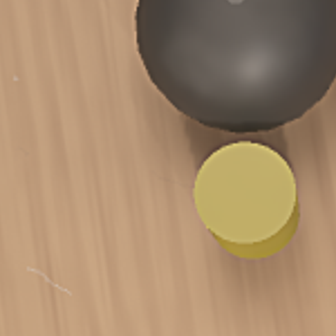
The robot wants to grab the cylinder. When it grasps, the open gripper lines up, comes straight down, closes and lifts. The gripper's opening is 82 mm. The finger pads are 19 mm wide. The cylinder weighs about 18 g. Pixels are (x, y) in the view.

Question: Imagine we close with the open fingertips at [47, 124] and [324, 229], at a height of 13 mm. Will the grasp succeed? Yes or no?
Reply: Yes
